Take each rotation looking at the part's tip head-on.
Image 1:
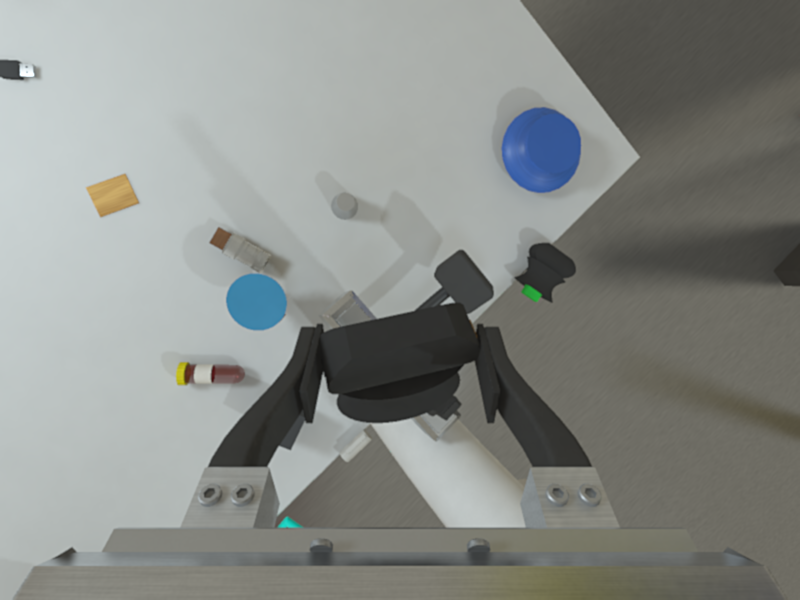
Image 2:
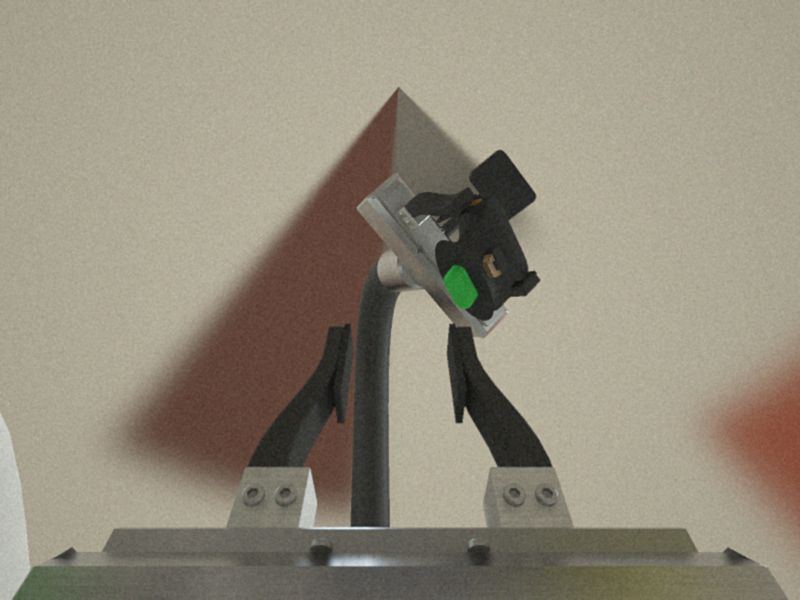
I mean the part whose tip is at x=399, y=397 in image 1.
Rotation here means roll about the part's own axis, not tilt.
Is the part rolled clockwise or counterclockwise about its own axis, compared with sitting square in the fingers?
Clockwise
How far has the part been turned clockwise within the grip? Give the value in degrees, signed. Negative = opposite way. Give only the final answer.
14
